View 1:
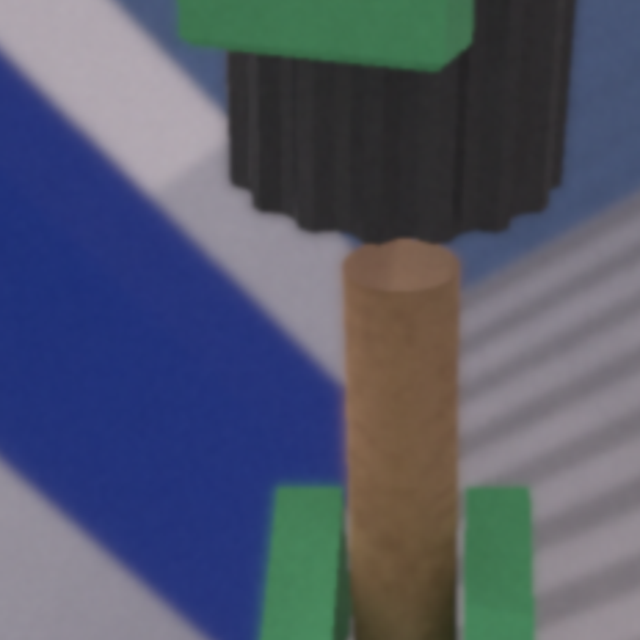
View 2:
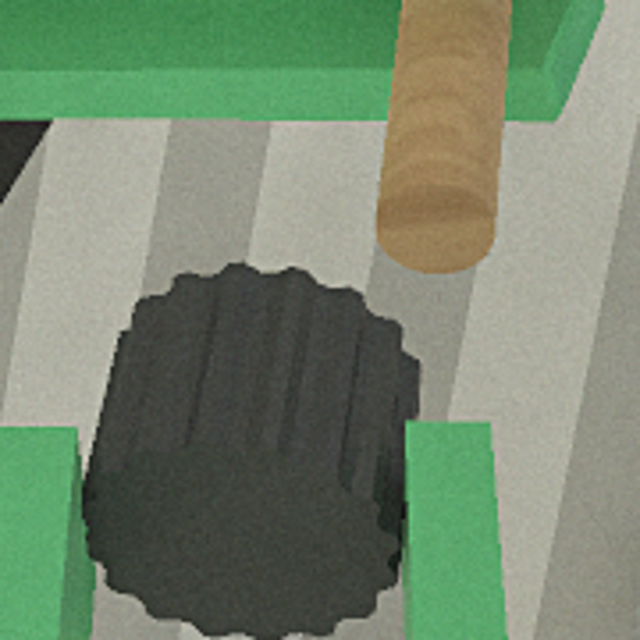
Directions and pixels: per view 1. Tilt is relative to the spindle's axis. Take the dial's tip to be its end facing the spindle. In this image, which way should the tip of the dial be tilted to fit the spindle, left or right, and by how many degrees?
Right, 2 degrees
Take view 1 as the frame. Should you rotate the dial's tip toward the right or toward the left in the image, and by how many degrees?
Toward the right, 2°
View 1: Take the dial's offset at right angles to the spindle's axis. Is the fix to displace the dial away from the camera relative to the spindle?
Yes
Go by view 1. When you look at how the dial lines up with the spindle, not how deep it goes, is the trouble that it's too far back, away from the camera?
No
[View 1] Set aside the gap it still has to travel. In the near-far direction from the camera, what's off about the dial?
It's too near the camera.
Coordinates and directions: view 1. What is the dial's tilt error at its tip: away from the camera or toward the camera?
The tip is off by 2° away from the camera.
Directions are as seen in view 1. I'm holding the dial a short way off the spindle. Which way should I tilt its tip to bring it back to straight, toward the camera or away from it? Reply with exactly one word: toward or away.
toward
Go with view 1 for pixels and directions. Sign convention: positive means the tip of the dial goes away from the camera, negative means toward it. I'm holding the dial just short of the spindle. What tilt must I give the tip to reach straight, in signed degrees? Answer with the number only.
-2
